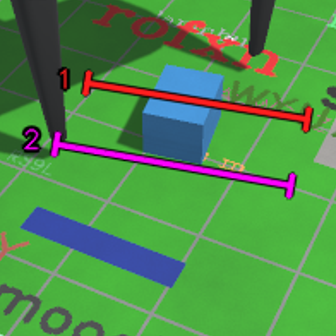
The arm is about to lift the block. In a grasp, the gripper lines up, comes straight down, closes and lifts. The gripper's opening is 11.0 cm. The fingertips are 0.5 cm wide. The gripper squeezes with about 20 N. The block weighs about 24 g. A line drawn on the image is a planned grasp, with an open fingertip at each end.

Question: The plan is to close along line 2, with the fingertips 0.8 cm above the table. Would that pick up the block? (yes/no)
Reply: no
